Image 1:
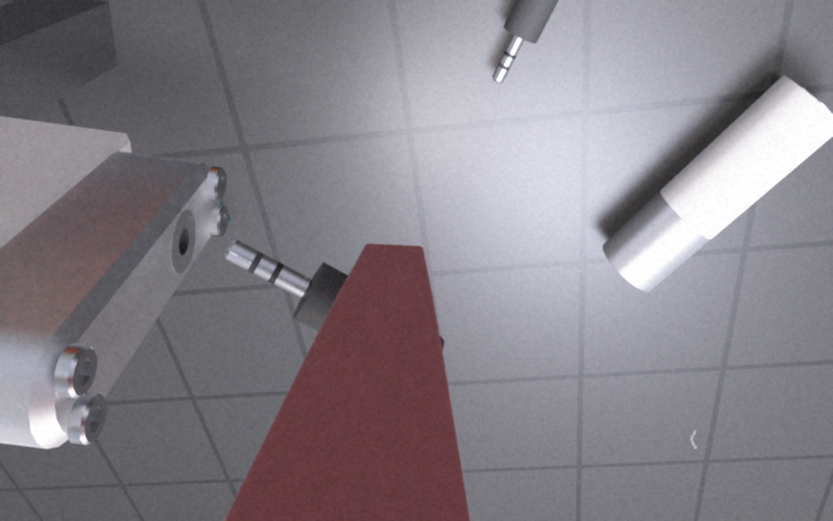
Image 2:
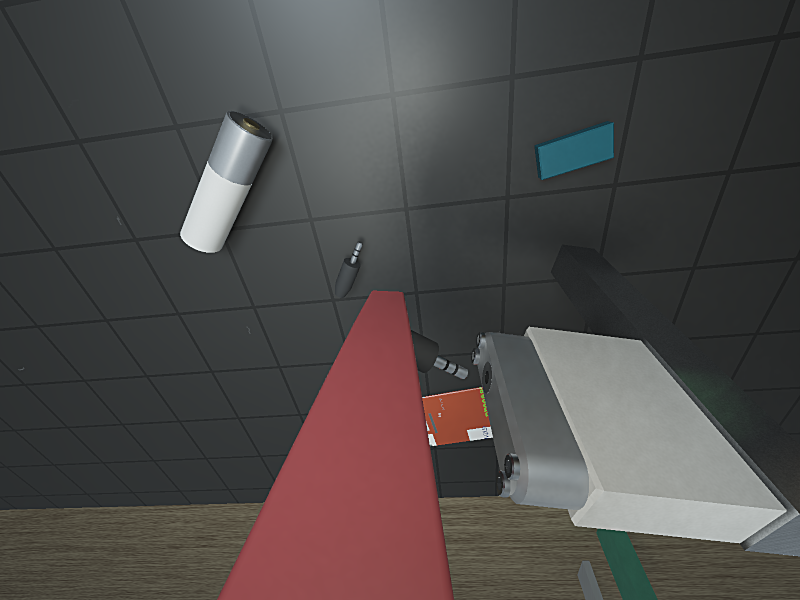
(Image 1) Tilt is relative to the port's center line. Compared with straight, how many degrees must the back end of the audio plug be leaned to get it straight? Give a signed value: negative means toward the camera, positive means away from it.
-13°
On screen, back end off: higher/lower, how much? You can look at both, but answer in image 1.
Lower, 21°
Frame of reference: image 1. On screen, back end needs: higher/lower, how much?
Higher, 21°
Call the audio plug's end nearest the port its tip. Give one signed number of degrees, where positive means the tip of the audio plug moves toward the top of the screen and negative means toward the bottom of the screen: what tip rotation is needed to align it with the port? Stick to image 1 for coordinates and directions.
-21
